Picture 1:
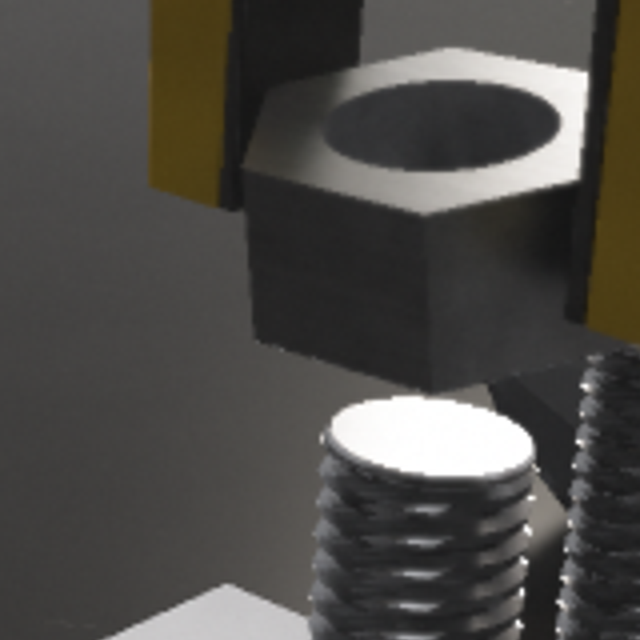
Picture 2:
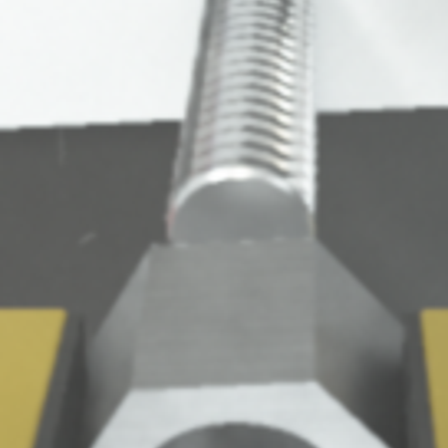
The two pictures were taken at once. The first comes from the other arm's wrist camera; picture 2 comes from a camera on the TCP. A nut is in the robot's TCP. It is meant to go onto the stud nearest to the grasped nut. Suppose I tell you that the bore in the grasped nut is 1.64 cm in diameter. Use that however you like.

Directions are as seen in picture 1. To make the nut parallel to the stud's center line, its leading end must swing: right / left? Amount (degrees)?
left, 6°
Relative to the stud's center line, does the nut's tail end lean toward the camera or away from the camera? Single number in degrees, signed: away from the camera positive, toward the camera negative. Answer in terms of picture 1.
-8
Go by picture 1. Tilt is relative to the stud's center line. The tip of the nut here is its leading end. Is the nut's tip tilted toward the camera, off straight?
No.
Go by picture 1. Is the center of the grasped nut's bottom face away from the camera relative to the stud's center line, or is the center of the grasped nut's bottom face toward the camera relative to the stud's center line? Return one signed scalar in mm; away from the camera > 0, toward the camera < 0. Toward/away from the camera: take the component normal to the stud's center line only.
-1.7
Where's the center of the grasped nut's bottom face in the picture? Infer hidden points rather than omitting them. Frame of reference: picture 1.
(446, 298)
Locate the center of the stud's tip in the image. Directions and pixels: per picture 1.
(430, 435)
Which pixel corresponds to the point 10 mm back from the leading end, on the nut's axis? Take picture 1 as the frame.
(441, 171)
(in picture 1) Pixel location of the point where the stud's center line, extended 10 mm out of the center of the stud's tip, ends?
(441, 307)
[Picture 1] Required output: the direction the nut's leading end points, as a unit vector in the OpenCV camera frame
[0.13, 0.91, 0.39]
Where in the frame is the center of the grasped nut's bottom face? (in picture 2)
(247, 330)
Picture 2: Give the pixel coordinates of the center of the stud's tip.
(240, 233)
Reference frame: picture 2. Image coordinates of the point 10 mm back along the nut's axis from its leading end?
(241, 437)
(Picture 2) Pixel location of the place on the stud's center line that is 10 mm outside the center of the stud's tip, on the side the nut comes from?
(234, 309)
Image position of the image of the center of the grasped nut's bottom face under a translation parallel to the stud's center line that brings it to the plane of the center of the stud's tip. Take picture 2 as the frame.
(252, 243)
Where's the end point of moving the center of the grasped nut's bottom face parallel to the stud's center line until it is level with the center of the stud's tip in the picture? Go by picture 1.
(433, 444)
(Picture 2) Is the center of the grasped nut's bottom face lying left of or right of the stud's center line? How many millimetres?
right, 1.3 mm
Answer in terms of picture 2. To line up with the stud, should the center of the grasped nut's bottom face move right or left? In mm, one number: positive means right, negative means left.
-1.3
